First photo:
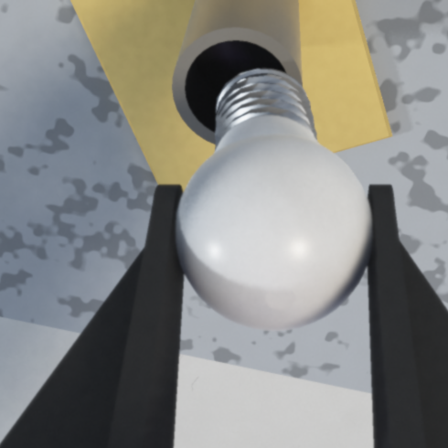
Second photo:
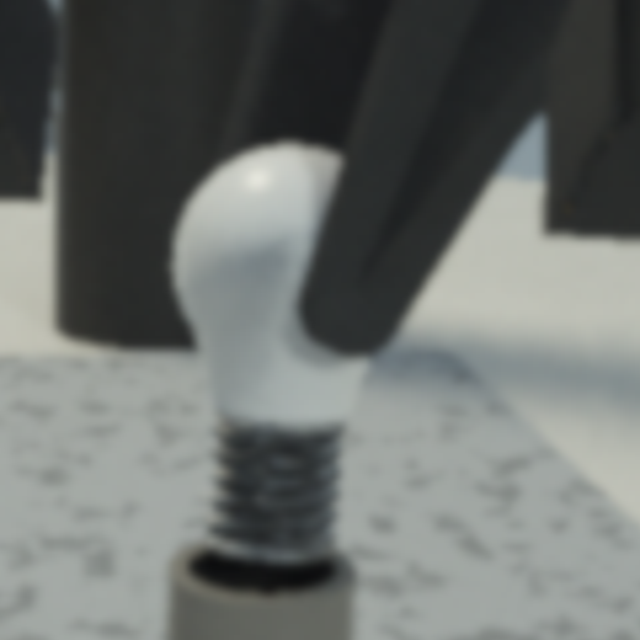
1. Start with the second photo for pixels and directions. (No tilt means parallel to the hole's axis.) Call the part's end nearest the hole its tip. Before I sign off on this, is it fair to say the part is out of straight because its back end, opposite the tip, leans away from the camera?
Yes
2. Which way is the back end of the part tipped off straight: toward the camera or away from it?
The back end is tipped away from the camera.
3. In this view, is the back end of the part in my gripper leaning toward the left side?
No
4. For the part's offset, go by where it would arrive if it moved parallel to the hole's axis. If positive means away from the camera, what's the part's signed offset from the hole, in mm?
+5.3 mm
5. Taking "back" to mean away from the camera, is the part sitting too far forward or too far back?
too far back
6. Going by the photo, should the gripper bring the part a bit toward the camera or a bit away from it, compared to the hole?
A bit toward the camera, 5.3 mm.
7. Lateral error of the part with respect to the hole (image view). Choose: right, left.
Right
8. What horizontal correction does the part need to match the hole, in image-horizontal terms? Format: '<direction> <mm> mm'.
left 0.8 mm
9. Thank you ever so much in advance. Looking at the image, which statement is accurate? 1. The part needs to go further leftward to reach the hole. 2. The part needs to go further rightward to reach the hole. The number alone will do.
1
